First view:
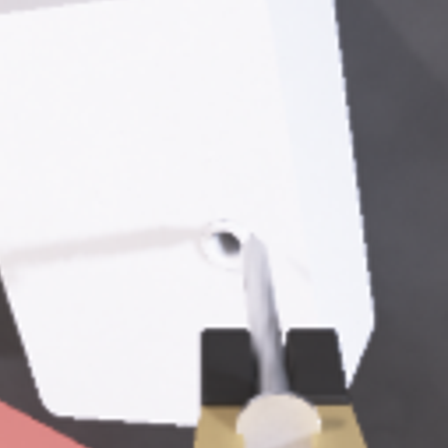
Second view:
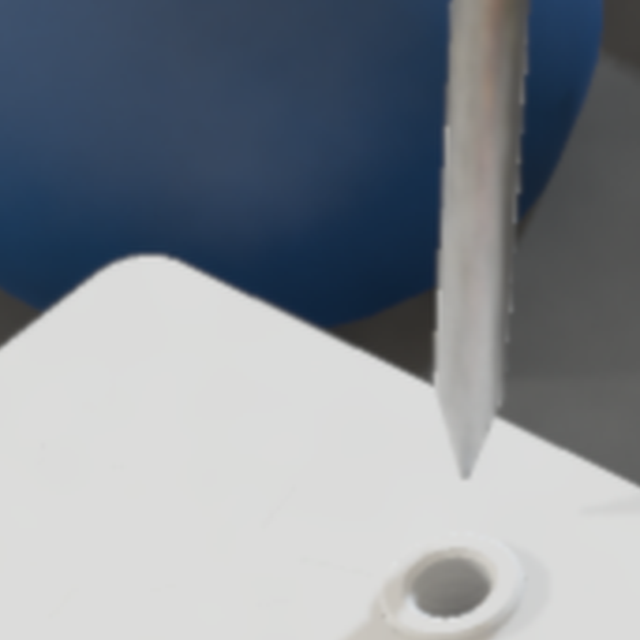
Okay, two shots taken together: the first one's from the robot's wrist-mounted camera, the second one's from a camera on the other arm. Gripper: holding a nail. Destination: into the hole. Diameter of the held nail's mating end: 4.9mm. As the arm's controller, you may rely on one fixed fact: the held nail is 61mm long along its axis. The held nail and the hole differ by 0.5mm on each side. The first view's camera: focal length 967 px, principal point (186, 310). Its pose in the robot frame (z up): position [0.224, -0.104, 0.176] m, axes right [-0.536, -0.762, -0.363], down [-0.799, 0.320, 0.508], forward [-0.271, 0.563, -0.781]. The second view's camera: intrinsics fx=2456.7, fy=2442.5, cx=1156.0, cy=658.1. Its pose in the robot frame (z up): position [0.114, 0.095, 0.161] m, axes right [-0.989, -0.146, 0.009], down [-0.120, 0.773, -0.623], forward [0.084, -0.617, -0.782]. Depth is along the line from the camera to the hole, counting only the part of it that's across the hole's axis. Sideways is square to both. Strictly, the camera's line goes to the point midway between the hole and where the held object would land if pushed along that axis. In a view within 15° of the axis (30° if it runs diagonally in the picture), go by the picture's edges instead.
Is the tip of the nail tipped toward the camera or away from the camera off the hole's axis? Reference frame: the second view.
Toward

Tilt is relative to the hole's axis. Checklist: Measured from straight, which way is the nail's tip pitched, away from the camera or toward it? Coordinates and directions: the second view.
The tip is pitched 13° toward the camera.

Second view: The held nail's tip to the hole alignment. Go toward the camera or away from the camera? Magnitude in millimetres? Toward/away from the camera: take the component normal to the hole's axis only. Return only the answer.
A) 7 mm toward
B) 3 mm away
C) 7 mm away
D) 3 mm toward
A

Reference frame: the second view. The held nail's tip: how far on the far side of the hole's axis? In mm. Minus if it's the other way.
7

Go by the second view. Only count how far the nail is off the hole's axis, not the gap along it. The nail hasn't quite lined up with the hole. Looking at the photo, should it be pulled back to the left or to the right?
It should be pulled back to the left.

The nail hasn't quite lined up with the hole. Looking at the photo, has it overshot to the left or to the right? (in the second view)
It has overshot to the right.

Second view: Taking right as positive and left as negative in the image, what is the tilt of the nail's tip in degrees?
-17°

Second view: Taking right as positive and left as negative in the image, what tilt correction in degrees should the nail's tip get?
17°
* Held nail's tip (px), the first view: (251, 234)
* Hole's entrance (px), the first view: (225, 246)
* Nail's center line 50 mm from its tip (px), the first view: (272, 383)
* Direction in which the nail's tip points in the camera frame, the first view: [0.00, -0.47, 0.88]
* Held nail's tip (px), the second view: (465, 478)
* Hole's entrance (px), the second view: (450, 583)
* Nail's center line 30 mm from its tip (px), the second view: (485, 92)
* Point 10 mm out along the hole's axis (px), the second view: (419, 490)
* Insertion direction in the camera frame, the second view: [-0.01, 0.62, 0.78]
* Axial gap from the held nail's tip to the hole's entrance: 3 mm
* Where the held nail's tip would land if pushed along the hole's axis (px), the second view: (472, 503)
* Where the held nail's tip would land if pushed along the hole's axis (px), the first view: (256, 228)

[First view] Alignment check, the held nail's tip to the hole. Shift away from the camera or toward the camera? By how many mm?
Away, 7 mm

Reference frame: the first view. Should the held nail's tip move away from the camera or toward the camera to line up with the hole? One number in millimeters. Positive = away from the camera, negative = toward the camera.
7

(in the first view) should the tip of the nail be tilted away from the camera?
no

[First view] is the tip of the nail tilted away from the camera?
yes
